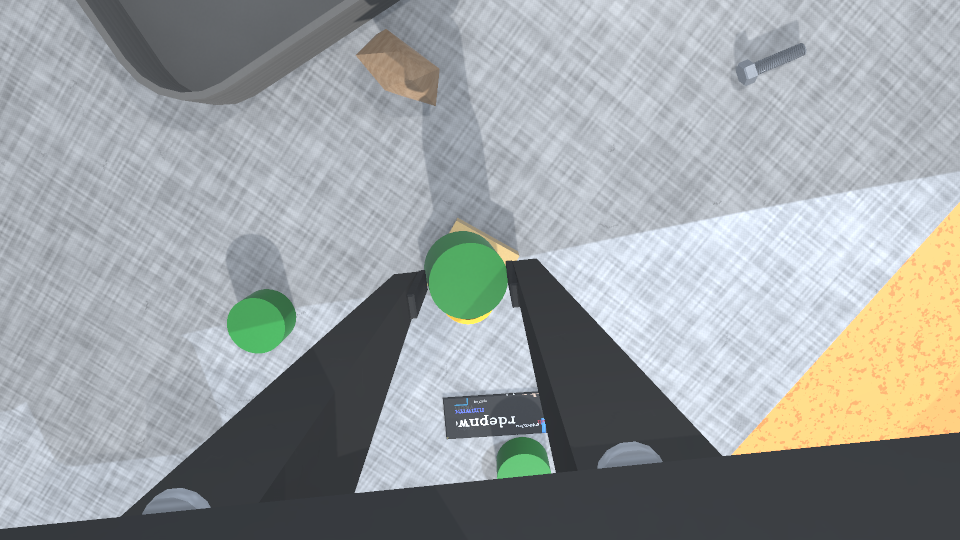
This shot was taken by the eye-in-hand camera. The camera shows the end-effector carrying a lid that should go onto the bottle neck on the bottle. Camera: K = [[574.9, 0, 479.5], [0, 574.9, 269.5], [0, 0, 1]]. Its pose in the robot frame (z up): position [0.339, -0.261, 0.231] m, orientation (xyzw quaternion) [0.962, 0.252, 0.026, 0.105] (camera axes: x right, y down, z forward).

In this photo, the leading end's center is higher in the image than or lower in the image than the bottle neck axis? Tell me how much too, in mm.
higher, 11 mm

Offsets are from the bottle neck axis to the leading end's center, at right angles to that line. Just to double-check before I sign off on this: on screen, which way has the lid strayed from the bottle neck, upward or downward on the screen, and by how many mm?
Upward, 11 mm

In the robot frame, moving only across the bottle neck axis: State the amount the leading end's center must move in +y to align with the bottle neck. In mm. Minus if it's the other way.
-9

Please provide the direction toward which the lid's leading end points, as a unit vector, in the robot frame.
[-0.21, -0.01, -0.98]

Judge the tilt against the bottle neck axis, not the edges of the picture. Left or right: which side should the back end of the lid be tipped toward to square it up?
Left

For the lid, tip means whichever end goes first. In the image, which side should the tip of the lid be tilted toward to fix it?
Right

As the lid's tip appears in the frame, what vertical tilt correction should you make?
Tip tilted down

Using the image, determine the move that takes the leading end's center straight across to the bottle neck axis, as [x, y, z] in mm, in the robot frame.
[7.2, -8.8, 0.0]

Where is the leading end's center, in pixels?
[461, 266]

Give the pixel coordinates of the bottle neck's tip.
[467, 298]

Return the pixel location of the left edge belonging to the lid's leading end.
[423, 269]

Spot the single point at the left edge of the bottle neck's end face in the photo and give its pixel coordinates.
[440, 298]

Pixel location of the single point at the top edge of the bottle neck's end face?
[467, 270]

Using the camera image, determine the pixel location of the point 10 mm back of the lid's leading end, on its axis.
[466, 276]

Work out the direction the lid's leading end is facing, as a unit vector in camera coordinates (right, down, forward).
[-0.19, -0.30, 0.94]

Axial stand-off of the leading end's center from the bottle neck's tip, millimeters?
5 mm

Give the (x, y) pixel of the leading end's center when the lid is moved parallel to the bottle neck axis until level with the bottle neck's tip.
[461, 263]

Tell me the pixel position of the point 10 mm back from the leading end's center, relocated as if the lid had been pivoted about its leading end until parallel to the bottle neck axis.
[459, 274]

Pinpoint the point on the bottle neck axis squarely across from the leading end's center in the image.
[467, 301]
